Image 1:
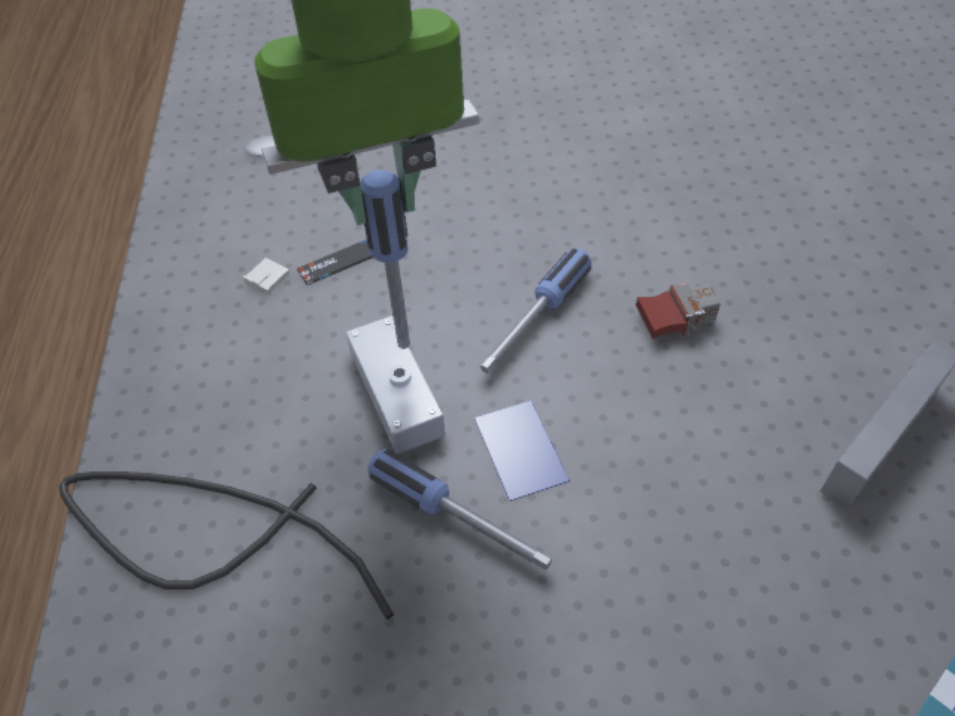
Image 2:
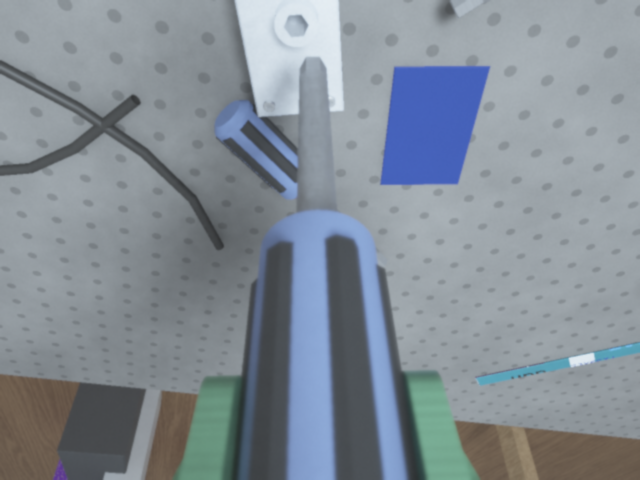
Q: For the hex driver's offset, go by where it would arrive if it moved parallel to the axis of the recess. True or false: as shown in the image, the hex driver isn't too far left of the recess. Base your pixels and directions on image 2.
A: True
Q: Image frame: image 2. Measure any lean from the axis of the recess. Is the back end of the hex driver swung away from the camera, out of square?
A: No
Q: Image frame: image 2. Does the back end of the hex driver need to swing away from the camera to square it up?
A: Yes
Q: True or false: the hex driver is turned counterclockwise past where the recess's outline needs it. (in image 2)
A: False
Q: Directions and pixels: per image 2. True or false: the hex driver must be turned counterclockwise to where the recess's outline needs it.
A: True
